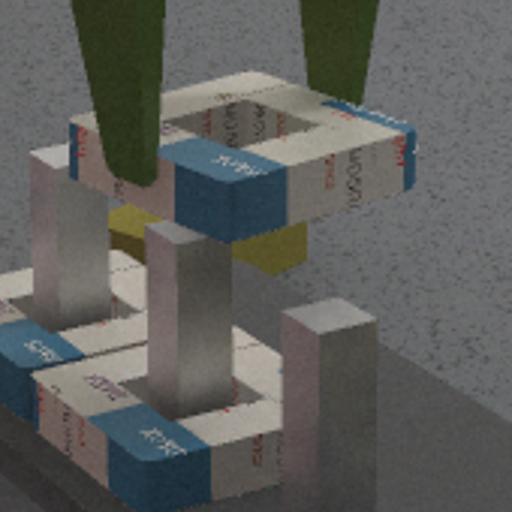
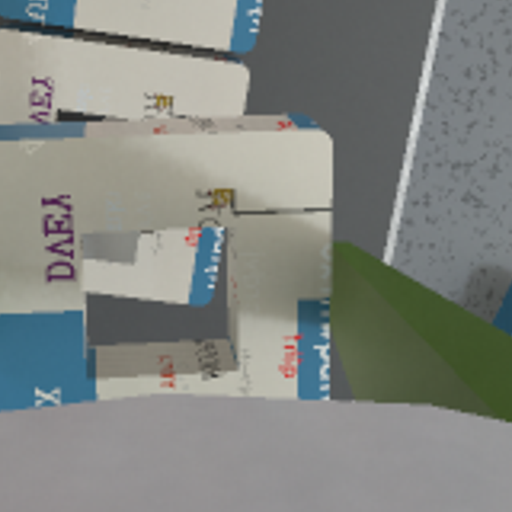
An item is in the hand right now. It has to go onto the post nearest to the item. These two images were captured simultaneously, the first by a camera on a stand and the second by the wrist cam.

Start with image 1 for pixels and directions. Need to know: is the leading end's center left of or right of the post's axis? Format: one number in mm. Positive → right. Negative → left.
10.5

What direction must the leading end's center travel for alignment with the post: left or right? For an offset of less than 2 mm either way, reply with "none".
left

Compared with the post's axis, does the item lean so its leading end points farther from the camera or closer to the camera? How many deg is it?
closer, 1°

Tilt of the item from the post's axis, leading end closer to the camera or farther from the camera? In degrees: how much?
closer, 1°

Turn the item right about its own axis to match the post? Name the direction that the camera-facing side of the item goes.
no
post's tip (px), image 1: (188, 228)
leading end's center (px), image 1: (240, 182)
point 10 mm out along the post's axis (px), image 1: (187, 182)
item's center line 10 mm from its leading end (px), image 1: (240, 135)
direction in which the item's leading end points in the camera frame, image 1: [0.04, 0.93, 0.36]
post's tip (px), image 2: (101, 223)
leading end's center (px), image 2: (156, 275)
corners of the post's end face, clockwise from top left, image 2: (67, 180), (145, 191), (134, 265), (58, 255)
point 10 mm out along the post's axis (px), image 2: (100, 241)
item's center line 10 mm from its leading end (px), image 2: (159, 297)
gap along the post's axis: 9.5 mm
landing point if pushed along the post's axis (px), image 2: (154, 257)
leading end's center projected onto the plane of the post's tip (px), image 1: (240, 226)
